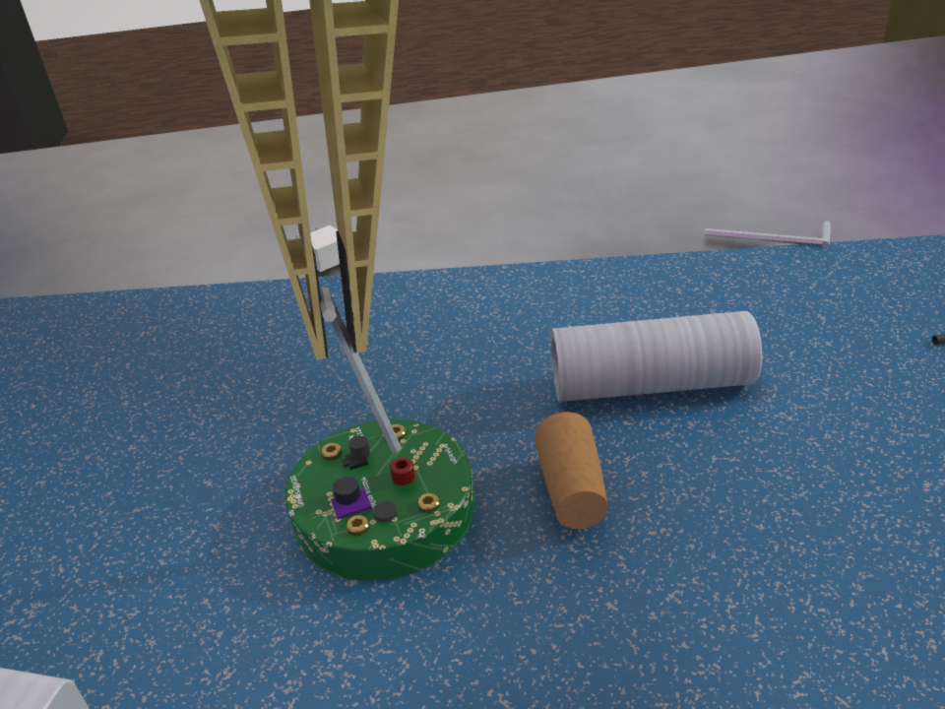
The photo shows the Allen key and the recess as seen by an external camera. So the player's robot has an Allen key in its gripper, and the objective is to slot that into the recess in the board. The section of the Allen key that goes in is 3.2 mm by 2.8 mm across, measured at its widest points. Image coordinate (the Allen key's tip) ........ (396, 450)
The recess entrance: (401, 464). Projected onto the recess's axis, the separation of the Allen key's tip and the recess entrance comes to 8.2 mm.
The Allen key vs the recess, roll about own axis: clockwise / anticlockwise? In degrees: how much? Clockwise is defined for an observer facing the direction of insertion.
Hard to tell from this view: somewhere between 12° clockwise and 19° anticlockwise. A closer look or another angle would help.

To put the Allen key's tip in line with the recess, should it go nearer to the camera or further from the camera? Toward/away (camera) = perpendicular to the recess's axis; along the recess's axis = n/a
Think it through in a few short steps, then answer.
Tip at (396, 450), recess at (401, 464)
Gap along the axis ≈ 8.2 mm
Pushed straight in, it lands at (400, 472)
Its miss has a component of 7.4 px nearer to the camera
Scale that way ≈ 2.4 px/mm
Offset = 7.4 / 2.4 = 3.1 mm
Final answer: further

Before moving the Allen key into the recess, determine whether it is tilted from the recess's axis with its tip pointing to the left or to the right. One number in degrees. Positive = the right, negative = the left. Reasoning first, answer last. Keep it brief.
Tip at (396, 450)
50 mm back along its center line: (322, 289)
If it were straight, that would be at (369, 294)
The difference has a component of 46.9 px to the left
At about 4.11 px/mm, that's 46.9 / 4.11 = 11.4 mm
Its top leans asin(11.4 / 50) = 13° that way, so its tip points to the right
Final answer: +13

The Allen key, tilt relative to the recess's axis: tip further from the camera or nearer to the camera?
nearer
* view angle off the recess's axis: 48°
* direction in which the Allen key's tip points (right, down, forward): [0.34, 0.84, 0.42]
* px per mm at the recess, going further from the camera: 2.4
